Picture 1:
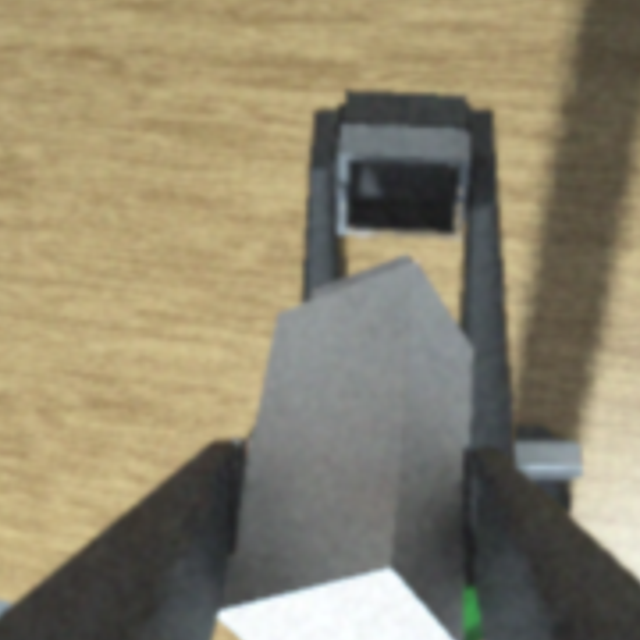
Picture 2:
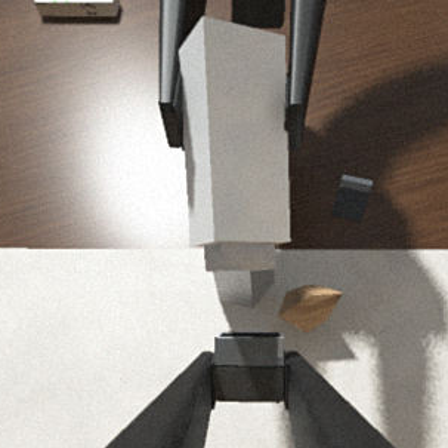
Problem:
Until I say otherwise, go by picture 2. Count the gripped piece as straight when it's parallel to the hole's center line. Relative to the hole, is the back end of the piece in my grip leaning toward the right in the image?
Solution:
No
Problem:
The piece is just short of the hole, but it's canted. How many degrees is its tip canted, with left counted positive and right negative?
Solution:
-2.6°
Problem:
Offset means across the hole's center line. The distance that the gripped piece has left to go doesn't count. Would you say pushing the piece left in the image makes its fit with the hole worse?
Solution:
Yes
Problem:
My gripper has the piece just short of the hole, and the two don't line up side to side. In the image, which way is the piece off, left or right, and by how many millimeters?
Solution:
Left, 3.9 mm
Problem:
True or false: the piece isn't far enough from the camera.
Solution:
True
